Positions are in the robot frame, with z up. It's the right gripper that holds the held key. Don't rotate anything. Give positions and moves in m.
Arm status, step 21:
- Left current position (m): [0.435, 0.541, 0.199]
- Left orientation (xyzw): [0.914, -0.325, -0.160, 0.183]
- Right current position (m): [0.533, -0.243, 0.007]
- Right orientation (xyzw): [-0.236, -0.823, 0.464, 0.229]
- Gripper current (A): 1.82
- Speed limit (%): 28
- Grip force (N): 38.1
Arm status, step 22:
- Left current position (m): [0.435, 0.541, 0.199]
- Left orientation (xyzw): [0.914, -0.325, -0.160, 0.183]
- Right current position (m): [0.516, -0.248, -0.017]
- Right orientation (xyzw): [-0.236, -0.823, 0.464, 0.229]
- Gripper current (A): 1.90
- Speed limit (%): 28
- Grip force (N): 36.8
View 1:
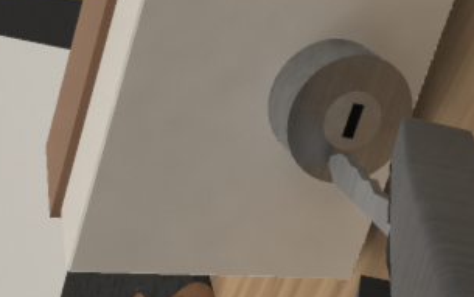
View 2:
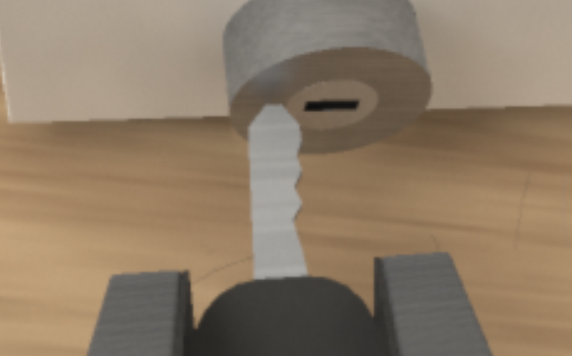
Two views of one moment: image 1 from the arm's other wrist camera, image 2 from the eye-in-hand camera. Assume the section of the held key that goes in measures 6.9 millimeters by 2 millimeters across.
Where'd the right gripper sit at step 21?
[0.533, -0.243, 0.007]
